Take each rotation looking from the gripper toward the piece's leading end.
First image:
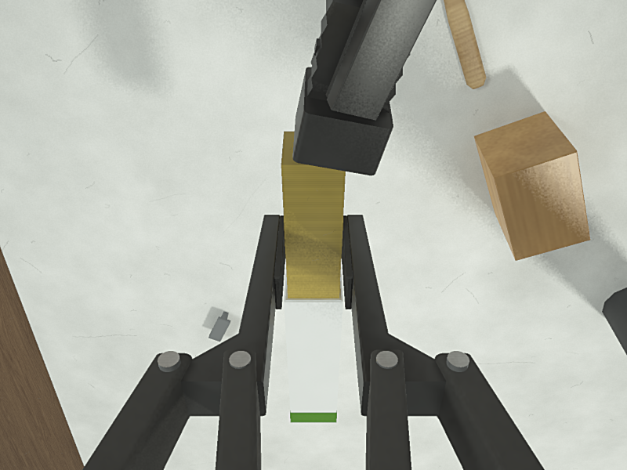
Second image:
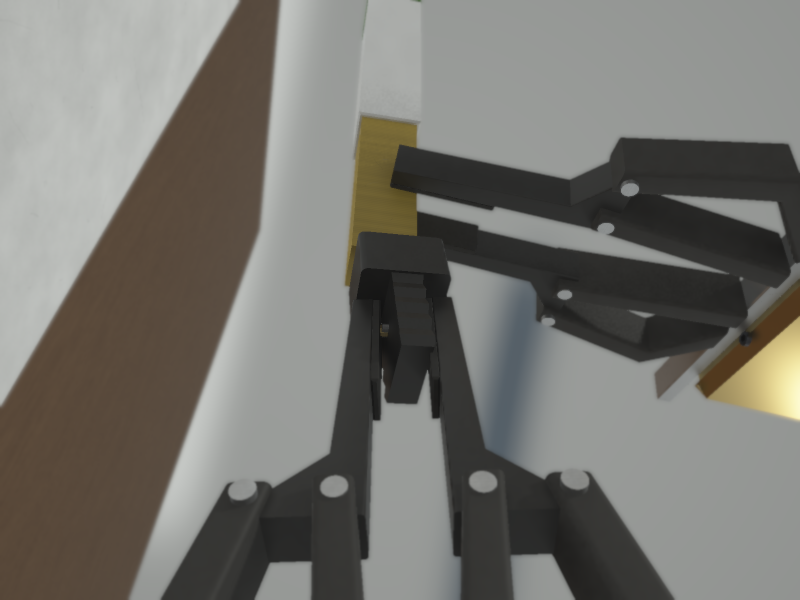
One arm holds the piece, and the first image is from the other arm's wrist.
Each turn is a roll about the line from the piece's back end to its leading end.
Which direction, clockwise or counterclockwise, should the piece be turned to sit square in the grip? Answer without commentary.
Counterclockwise

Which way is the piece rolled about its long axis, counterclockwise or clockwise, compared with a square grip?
Clockwise
